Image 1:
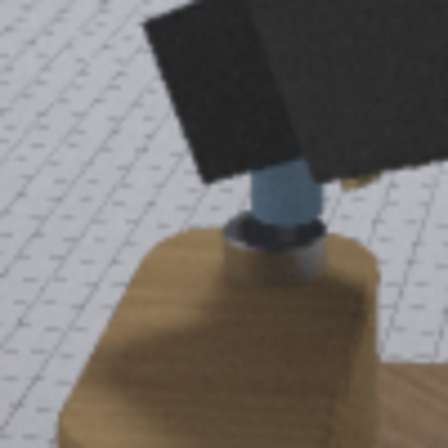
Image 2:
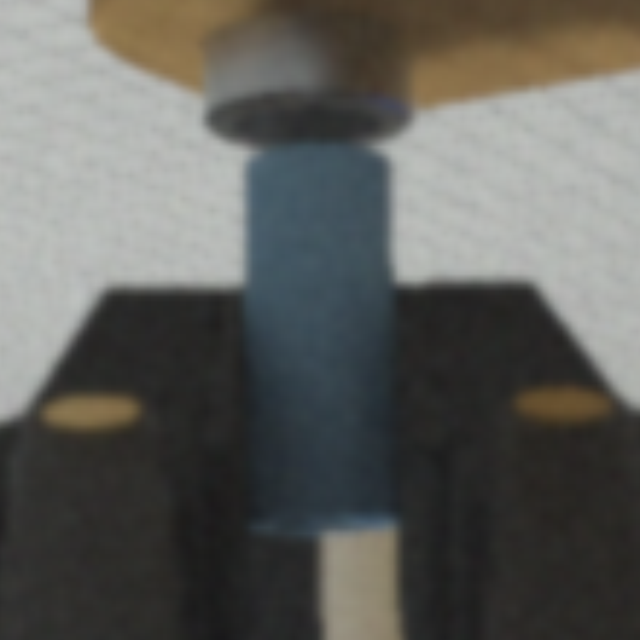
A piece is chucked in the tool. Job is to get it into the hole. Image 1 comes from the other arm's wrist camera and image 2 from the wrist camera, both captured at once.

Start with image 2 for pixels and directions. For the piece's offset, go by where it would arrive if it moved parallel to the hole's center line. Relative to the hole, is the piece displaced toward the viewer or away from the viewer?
Toward the viewer
